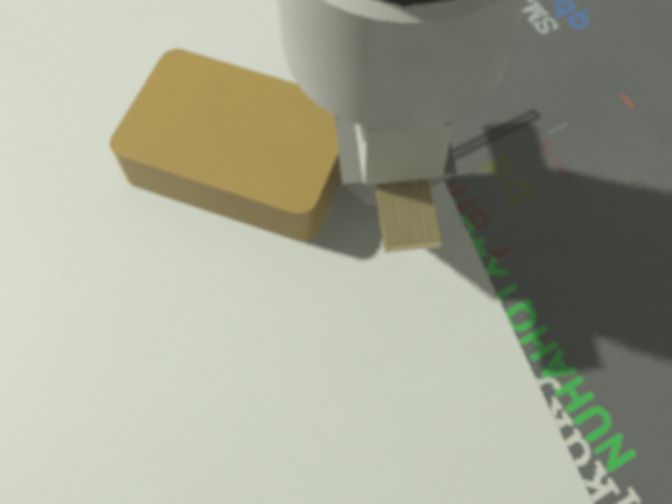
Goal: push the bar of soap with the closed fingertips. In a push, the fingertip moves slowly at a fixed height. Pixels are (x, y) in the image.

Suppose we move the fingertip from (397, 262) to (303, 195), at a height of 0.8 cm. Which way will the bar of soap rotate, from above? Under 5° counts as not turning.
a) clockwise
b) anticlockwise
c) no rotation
c
